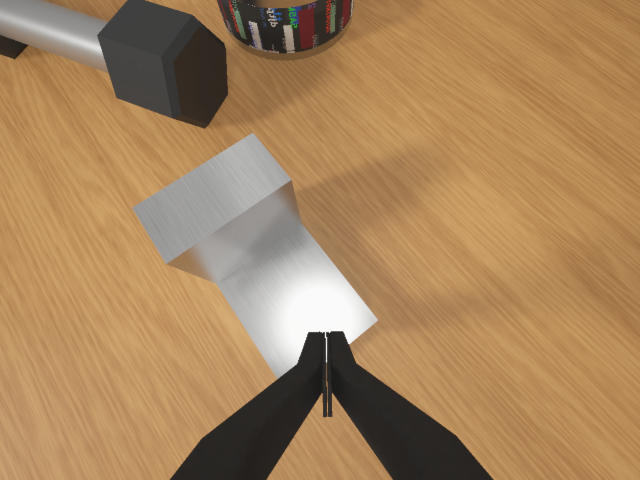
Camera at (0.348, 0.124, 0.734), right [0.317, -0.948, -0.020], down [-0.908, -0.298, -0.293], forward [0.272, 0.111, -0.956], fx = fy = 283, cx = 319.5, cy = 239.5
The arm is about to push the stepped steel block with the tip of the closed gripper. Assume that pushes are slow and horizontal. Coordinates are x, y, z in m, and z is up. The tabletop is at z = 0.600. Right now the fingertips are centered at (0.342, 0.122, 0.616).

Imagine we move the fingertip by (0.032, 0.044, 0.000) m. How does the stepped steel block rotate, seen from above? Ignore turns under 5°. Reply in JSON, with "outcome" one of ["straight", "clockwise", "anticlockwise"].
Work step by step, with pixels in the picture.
The push goes from (326, 344) to (253, 236).
In the picture, it goes mostly up.
The center of mass is at (259, 252).
The push's line passes through the center of mass.
Pushing up, through the center of mass, slides it with almost no turn.
Answer: {"outcome": "straight"}
